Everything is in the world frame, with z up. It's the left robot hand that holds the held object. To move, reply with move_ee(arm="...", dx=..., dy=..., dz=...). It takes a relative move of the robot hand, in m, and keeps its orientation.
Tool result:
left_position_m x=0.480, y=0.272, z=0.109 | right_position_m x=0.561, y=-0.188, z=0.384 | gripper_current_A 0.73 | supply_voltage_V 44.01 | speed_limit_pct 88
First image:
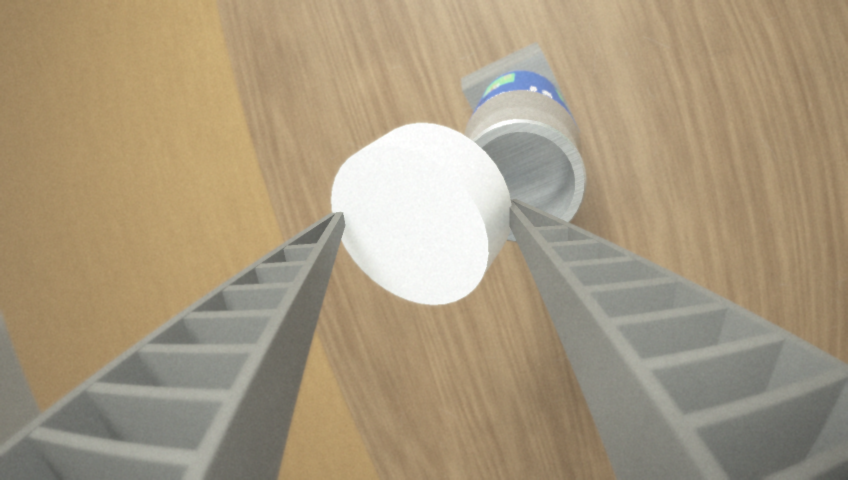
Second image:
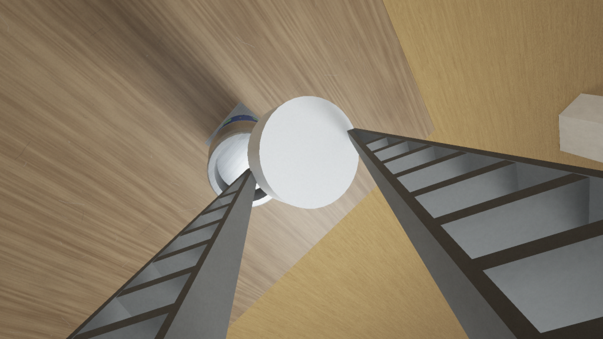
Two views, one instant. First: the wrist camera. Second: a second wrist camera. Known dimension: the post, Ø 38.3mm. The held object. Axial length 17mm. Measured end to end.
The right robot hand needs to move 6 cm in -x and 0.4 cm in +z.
move_ee(arm="right", dx=-0.060, dy=0.000, dz=0.004)
